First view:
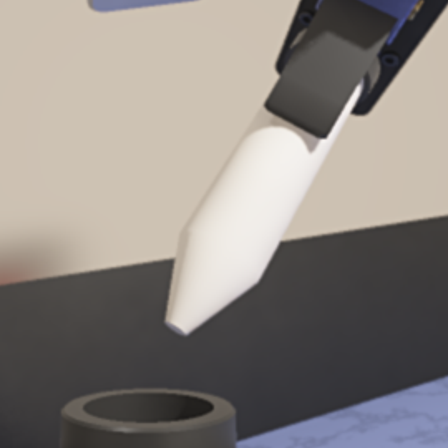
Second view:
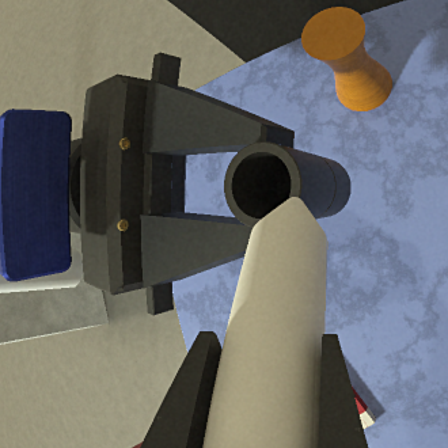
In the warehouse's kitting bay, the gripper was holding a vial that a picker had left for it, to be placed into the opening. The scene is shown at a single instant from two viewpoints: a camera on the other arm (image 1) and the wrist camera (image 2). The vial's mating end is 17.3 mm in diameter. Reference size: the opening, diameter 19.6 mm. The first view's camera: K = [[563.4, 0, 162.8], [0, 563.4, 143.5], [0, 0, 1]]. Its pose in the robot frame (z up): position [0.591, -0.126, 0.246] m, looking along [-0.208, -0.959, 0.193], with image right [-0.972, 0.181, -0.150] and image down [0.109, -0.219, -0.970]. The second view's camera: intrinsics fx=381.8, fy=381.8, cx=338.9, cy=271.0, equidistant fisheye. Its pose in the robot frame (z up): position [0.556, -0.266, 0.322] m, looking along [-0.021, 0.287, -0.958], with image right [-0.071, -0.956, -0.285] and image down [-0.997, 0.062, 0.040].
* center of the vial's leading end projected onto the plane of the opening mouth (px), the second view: [308, 203]

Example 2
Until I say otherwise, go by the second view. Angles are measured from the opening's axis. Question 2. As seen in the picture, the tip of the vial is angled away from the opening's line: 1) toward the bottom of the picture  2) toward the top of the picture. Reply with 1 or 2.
2

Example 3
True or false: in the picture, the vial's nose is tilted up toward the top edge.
True

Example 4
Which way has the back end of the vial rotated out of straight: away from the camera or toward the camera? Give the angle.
Toward the camera, 16.1°

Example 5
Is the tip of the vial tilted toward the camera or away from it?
away
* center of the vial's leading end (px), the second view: [294, 204]
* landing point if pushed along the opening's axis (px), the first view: [175, 386]
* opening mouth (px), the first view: [148, 405]
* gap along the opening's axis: 9.6 mm
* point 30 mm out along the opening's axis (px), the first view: [149, 205]
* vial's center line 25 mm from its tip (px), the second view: [284, 273]
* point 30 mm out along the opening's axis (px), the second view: [198, 184]
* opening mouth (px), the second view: [260, 185]

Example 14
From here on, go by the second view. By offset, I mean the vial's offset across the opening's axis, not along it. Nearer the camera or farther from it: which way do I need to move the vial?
Farther from it.

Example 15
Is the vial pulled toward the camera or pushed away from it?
pulled
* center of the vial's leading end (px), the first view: [175, 328]
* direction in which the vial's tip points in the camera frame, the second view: [0.00, -0.70, 0.71]
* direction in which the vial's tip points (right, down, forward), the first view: [-0.53, 0.73, -0.44]
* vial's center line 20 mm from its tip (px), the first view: [228, 238]

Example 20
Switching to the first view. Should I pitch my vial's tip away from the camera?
Yes.
